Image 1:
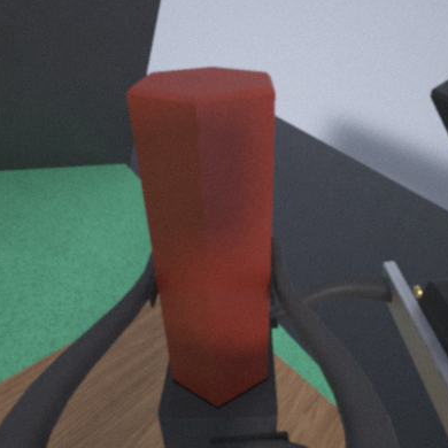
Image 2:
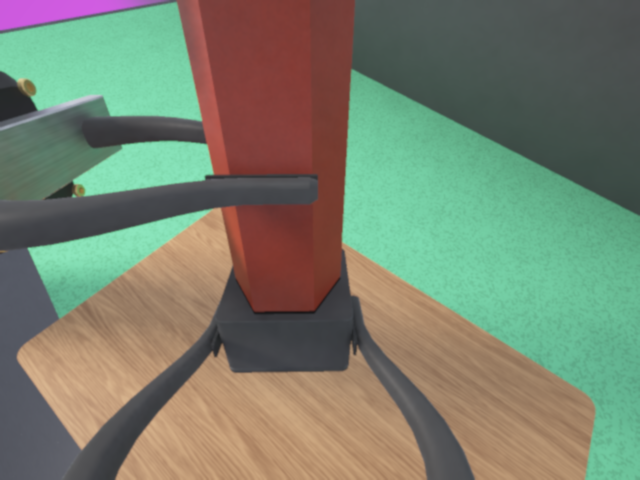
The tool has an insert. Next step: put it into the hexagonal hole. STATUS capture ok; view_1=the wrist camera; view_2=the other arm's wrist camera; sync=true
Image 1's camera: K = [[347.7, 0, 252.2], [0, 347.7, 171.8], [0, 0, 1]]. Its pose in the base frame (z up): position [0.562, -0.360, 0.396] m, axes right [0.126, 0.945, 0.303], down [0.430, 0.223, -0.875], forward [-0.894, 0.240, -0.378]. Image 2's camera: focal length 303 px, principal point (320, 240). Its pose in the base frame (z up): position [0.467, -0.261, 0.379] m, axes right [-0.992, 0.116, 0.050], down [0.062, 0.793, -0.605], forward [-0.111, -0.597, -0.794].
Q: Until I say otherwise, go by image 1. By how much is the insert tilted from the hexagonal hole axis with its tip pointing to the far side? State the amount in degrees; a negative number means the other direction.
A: 0

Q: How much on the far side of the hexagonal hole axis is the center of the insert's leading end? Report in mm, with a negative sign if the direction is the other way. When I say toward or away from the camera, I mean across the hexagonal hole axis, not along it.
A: 0.0

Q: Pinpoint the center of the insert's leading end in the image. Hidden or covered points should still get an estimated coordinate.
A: (221, 355)

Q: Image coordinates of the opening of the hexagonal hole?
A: (221, 355)

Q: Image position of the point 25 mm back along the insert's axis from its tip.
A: (219, 310)

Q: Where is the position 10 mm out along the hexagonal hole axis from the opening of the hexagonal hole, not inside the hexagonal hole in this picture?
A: (220, 338)

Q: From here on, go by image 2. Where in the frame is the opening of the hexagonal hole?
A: (288, 278)

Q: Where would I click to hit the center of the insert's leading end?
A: (288, 278)

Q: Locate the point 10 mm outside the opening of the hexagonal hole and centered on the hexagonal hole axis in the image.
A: (286, 258)

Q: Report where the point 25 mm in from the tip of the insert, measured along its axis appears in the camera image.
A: (283, 224)

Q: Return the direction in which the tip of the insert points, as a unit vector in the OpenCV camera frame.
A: [0.00, 0.82, 0.57]

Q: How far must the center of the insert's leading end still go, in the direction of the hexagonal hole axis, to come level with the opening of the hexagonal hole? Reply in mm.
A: 0.2 mm

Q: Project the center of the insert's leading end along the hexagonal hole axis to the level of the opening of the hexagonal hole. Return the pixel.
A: (288, 278)

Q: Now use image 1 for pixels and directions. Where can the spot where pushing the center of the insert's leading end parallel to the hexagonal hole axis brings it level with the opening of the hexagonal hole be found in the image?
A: (221, 355)
